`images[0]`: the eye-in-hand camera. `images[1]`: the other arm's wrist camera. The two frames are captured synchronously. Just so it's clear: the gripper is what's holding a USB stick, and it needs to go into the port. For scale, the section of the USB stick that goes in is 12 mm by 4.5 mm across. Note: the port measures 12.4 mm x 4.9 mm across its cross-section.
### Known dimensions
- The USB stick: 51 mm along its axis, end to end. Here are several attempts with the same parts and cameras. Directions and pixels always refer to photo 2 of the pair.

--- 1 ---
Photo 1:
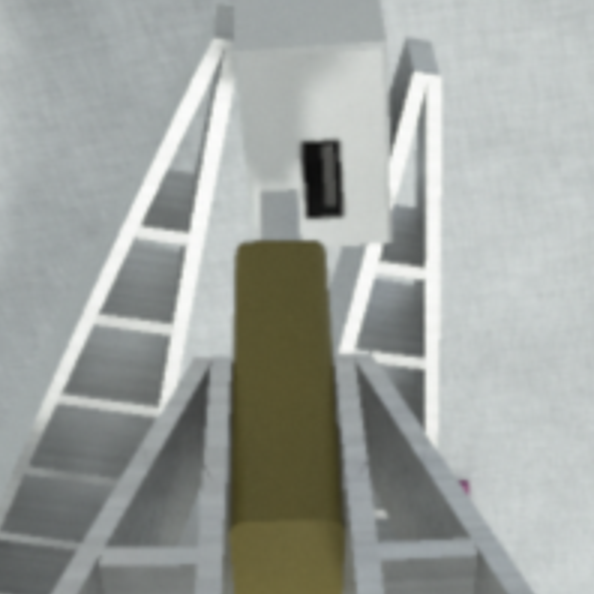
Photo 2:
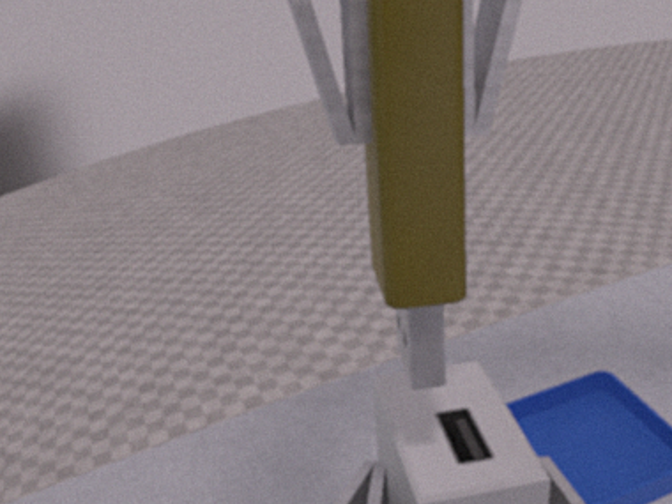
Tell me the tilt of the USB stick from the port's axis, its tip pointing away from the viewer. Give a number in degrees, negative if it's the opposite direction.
-3
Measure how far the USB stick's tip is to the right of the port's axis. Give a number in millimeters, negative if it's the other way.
-6
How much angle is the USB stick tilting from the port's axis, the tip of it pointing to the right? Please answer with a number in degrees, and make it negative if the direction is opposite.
+1

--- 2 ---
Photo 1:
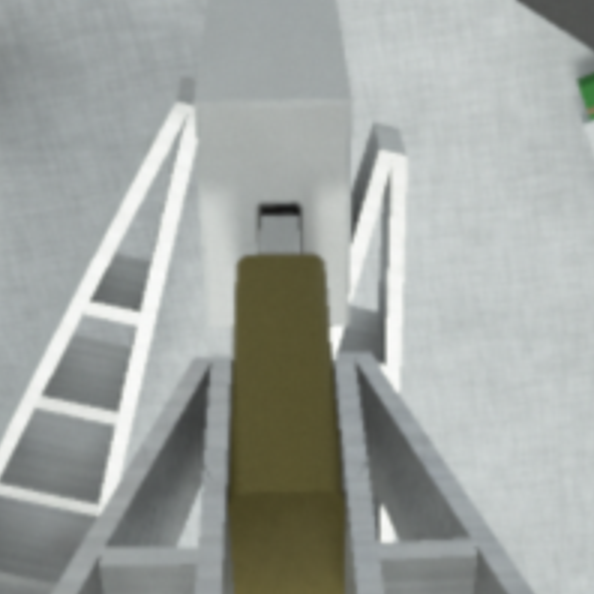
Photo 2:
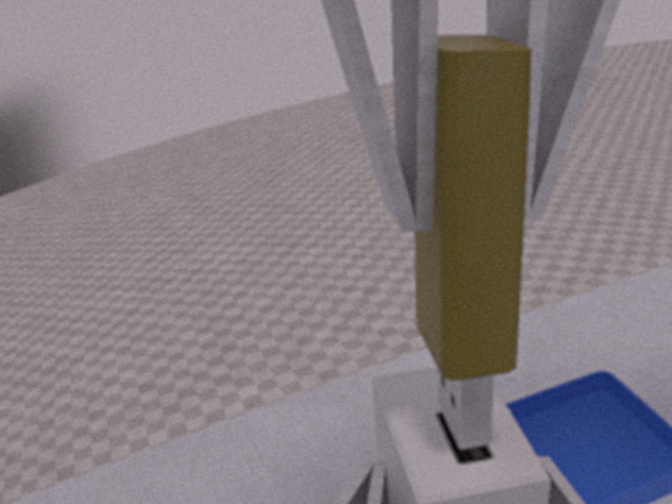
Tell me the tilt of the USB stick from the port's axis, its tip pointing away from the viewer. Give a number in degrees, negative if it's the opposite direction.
0
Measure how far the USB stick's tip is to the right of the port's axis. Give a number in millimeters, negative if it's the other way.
0
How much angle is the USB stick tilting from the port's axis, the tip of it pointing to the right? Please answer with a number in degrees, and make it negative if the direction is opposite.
0

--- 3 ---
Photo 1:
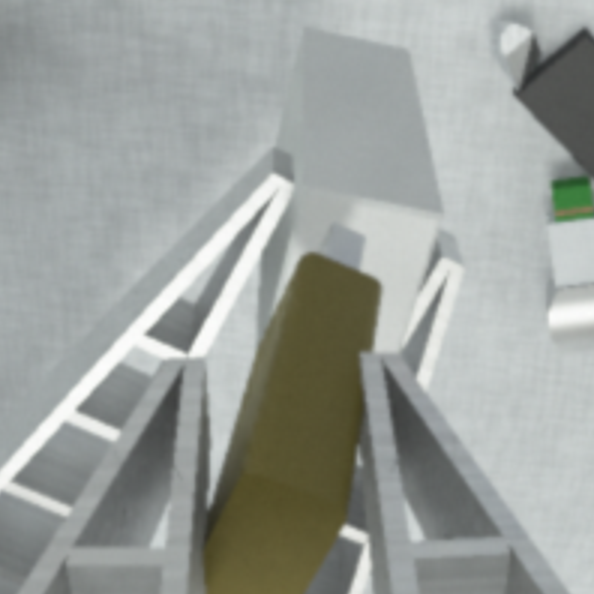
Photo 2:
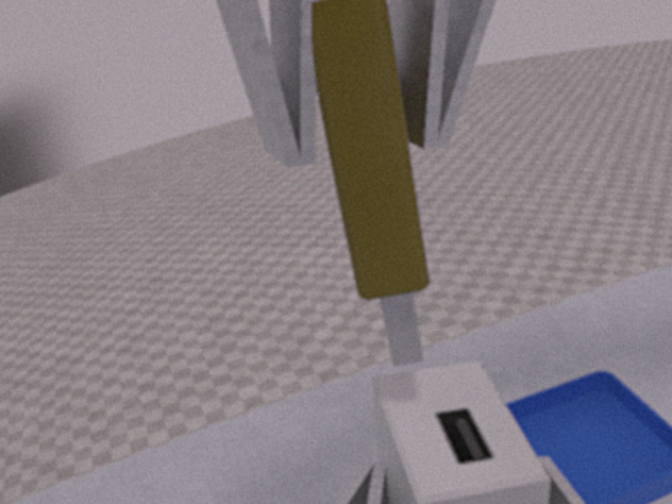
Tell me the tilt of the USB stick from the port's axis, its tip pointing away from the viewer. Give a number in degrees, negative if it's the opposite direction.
+2
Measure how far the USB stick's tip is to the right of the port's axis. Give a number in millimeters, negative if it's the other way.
-8
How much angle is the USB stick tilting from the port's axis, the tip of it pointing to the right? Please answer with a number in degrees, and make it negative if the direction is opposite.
+7

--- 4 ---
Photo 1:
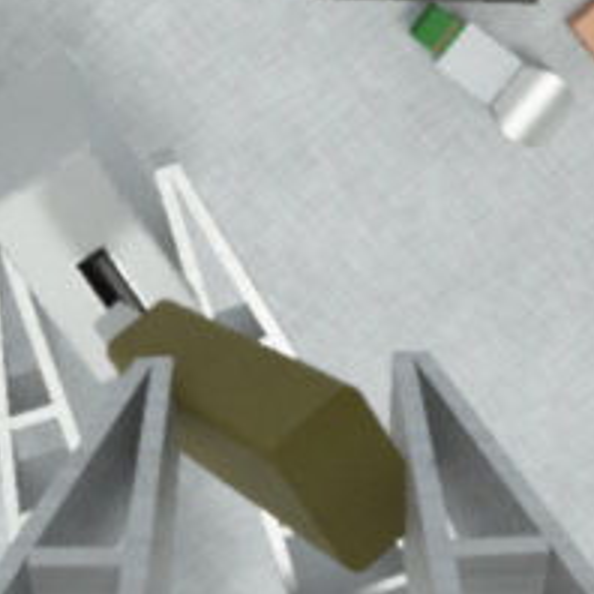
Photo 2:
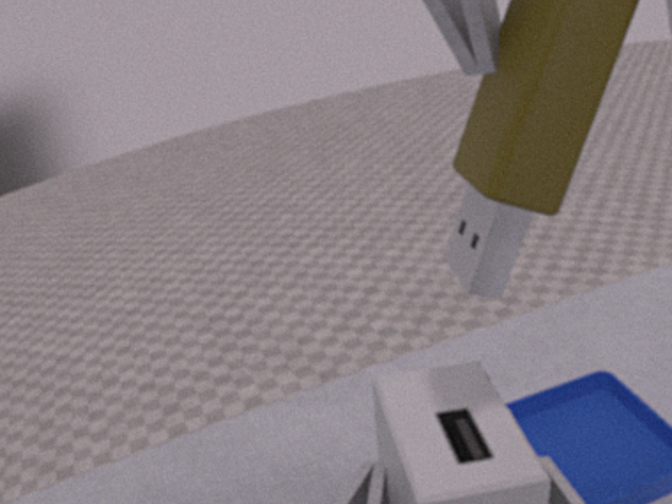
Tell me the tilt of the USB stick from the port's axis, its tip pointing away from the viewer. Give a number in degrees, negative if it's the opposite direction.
-8
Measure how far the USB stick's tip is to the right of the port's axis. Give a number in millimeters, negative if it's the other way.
+1
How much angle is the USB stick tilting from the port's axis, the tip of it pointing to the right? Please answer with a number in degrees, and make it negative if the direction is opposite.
-18

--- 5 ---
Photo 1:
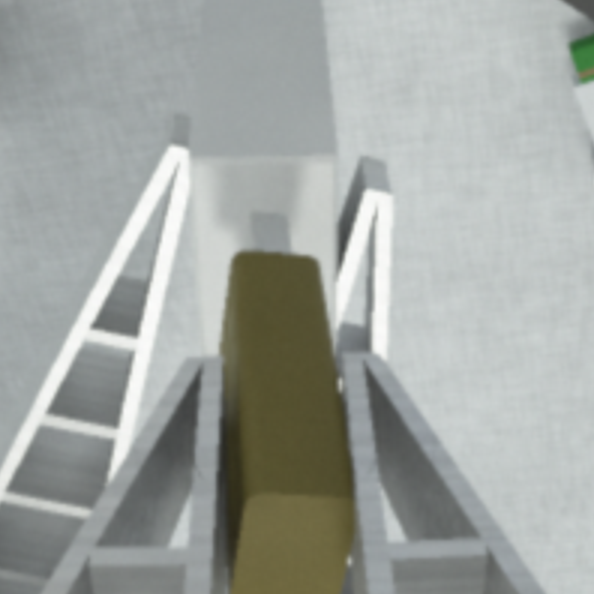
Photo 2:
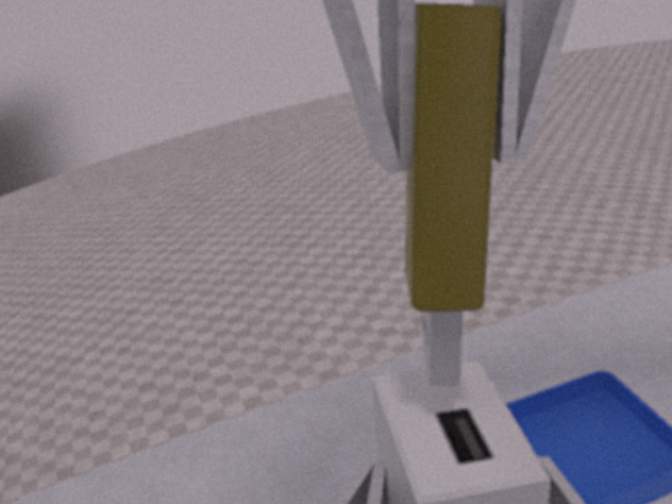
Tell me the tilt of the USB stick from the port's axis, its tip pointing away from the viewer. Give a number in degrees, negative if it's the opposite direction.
-4
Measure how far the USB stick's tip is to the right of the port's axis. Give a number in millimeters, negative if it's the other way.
-3
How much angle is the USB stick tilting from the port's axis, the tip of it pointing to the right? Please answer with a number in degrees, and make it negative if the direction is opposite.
-2

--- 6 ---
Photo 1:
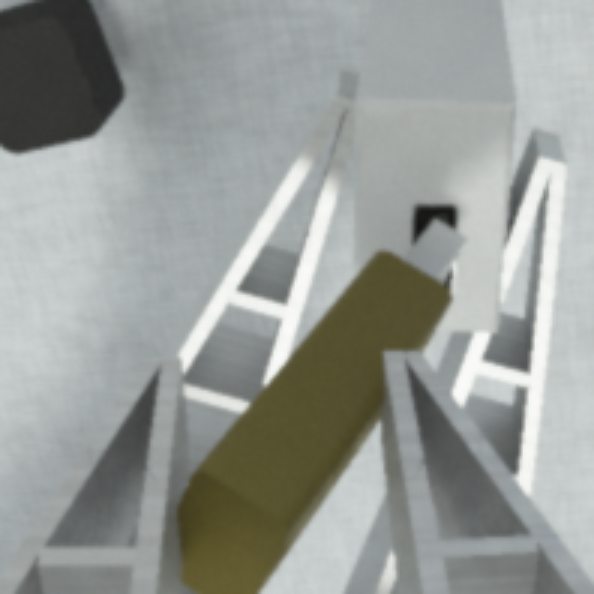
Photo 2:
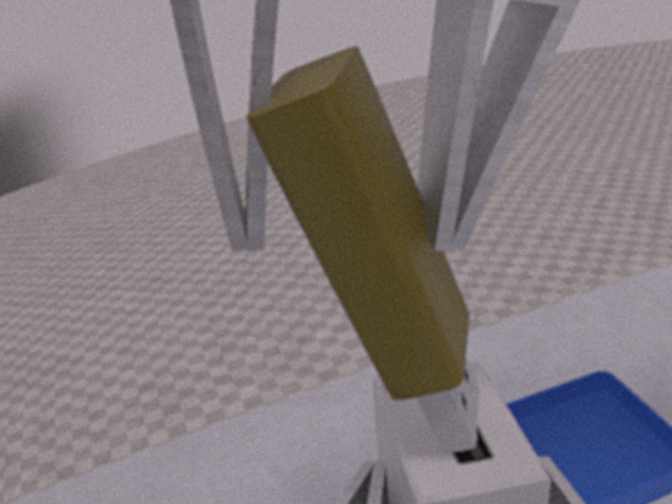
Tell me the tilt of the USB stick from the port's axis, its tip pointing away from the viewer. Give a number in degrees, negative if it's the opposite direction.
+8
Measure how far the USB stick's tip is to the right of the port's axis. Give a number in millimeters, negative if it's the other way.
0
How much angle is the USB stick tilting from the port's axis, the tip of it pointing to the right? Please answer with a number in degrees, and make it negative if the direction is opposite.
+19
